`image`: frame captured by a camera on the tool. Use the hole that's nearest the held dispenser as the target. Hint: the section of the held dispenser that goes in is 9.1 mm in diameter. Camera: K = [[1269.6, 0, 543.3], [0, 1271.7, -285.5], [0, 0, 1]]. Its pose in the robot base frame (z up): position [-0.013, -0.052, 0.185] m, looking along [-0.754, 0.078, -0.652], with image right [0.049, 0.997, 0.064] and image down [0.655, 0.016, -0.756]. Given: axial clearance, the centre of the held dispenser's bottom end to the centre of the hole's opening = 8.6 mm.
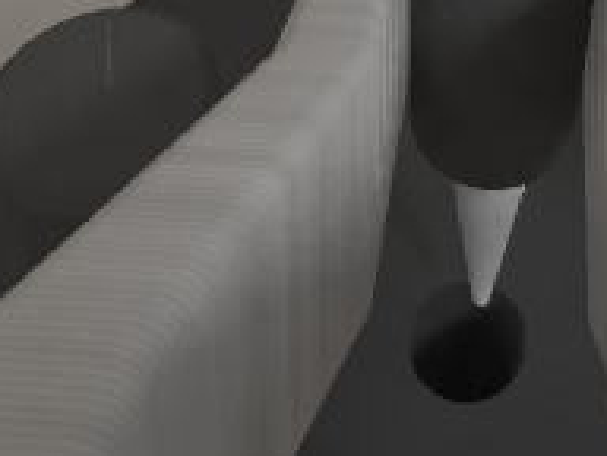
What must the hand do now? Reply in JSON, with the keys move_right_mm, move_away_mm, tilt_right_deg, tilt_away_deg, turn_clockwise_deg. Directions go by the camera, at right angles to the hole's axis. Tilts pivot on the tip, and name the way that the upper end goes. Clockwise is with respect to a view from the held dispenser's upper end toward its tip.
{"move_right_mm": -1.2, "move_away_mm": -1.0, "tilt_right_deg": 0, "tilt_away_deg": 0, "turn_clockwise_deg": 0}

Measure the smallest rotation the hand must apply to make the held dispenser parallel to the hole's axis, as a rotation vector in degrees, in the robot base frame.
[0, 0, 0]

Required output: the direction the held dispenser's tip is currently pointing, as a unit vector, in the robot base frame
[0.00, 0.00, -1.00]

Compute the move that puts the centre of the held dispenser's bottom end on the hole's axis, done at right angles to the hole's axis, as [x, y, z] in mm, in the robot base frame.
[0.9, -1.3, 0.0]

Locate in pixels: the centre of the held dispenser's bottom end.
(481, 297)

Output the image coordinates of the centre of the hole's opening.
(467, 340)

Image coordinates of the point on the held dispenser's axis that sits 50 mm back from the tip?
(499, 23)

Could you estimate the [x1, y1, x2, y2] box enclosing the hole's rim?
[408, 281, 526, 403]

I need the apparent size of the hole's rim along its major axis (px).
123 px

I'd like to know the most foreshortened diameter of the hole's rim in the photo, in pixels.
118 px

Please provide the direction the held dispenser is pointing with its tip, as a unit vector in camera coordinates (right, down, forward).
[-0.06, 0.76, 0.65]

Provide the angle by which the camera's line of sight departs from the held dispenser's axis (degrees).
24.6°

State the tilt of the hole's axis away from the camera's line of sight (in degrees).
23.0°

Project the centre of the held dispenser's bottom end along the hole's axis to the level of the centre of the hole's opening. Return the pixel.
(478, 331)
